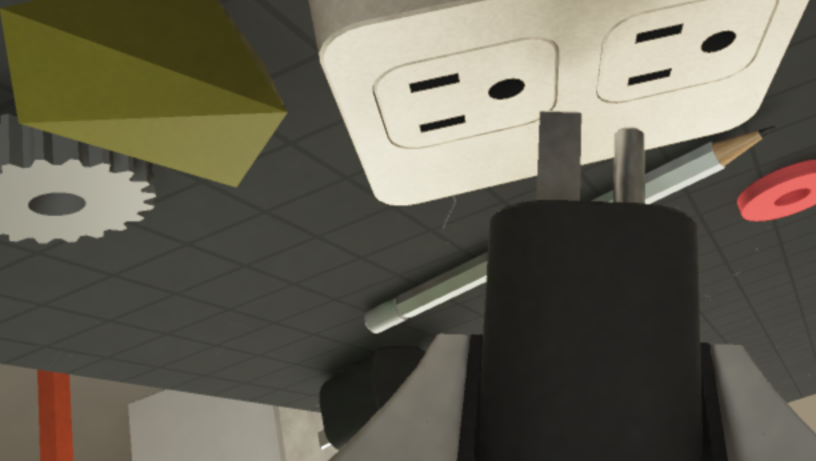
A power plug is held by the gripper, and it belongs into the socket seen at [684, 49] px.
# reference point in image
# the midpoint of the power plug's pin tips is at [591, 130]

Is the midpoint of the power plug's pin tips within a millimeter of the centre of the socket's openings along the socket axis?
no
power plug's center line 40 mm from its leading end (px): [587, 389]
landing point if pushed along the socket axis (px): [574, 75]
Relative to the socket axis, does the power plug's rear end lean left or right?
left
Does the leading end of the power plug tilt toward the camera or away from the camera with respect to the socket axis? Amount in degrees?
0°
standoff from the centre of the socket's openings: 10 mm
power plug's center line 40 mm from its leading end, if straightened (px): [671, 376]
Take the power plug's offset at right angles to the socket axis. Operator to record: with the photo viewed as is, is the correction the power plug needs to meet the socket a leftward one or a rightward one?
Rightward
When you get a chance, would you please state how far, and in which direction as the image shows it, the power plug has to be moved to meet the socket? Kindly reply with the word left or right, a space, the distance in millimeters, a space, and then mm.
right 18 mm
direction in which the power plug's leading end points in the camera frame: [0.03, -0.94, 0.33]
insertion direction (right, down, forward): [-0.25, -0.89, 0.39]
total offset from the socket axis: 19 mm
